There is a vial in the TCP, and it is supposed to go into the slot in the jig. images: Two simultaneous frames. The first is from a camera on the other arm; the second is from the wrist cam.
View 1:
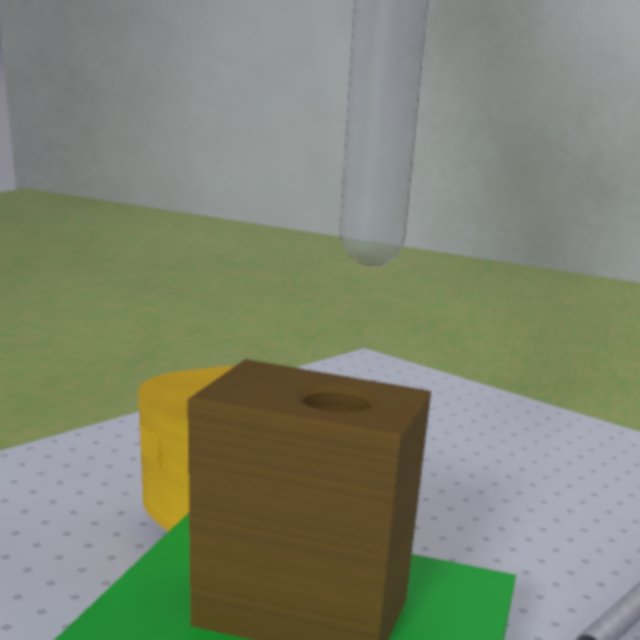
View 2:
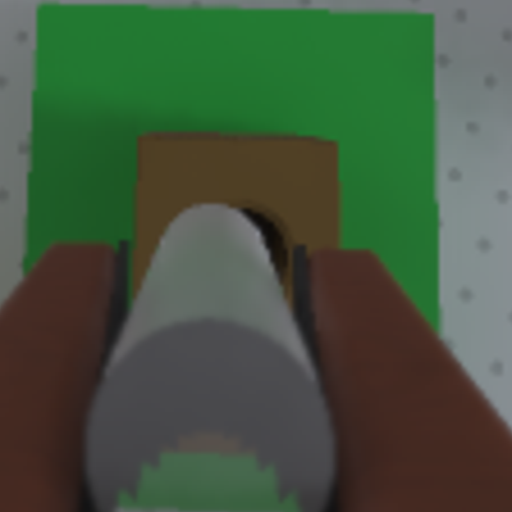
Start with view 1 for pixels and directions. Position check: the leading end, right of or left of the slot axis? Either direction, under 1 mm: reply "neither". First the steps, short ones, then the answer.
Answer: Leading end at [369, 265], slot at [336, 397]
Gap along the axis ≈ 26.0 mm
Pushed straight in, it lands at [359, 395]
Its miss has a component of 22.2 px right
Scale that way ≈ 4.9 px/mm
Offset = 22.2 / 4.9 = 4.5 mm
Final answer: Right
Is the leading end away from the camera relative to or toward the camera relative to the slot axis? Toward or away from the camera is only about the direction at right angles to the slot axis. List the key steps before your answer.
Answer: Leading end at [369, 265], slot at [336, 397]
Gap along the axis ≈ 26.0 mm
Pushed straight in, it lands at [359, 395]
Its miss has a component of 4.6 px away from the camera
Scale that way ≈ 1.6 px/mm
Offset = 4.6 / 1.6 = 2.9 mm
Final answer: Away
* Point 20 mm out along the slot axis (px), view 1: [343, 298]
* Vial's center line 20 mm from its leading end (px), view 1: [379, 151]
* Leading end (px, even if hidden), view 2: [211, 253]
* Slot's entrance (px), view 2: [239, 258]
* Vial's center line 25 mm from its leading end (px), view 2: [211, 284]
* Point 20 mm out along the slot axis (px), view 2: [242, 279]
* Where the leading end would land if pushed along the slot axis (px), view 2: [212, 231]
